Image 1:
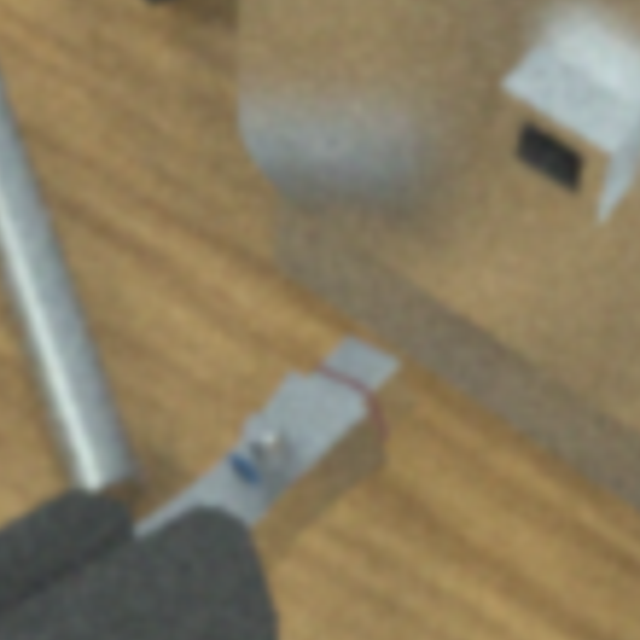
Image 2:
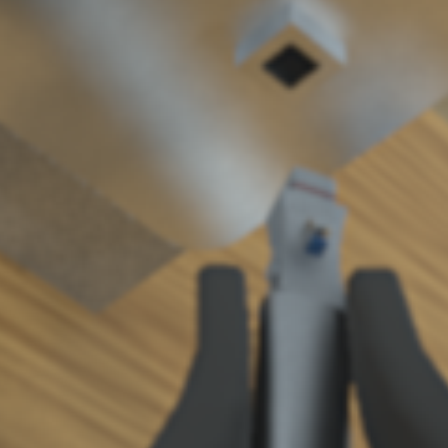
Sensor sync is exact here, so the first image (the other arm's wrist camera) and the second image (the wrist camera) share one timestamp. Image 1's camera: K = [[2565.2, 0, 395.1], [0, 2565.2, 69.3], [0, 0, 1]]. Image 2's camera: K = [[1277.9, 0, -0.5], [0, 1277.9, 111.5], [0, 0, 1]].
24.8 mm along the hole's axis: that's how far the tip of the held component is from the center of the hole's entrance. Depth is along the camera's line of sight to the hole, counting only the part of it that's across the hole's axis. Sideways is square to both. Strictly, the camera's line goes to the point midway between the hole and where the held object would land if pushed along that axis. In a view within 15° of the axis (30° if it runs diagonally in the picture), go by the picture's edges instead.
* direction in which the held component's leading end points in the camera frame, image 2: [0.20, -0.60, 0.78]
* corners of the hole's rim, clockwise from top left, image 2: (258, 66), (291, 40), (323, 66), (289, 91)
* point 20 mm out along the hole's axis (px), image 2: (294, 159)
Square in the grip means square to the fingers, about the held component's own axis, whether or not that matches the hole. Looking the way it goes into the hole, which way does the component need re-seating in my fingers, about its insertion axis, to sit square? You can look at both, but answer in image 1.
Counterclockwise
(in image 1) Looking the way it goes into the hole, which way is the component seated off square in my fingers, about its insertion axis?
Clockwise
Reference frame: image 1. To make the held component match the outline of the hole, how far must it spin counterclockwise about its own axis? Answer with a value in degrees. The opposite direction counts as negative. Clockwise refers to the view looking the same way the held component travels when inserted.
-24
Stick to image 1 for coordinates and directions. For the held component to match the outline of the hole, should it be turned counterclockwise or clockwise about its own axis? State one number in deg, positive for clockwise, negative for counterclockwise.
+24
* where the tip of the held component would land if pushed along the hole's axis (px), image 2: (300, 69)
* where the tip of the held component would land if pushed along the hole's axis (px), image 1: (564, 161)
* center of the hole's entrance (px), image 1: (549, 156)
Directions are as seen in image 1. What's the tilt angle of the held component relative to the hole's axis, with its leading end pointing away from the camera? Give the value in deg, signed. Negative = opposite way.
-1
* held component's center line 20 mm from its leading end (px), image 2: (304, 300)
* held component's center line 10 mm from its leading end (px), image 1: (297, 459)
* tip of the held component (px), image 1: (383, 371)
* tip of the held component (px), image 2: (306, 187)
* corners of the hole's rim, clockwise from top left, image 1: (521, 115), (585, 155), (577, 197), (514, 158)
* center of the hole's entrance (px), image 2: (290, 66)
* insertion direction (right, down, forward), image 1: [0.59, -0.63, 0.50]
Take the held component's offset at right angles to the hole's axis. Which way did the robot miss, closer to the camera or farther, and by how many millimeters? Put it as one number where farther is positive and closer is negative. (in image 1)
-0.9 mm
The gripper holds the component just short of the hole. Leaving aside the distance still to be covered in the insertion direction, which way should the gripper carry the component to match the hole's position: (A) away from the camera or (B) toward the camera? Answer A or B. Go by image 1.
A
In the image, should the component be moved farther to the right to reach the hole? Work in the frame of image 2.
No
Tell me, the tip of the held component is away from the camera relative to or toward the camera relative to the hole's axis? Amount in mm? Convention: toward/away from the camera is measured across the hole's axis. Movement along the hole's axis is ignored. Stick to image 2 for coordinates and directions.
away, 0.7 mm
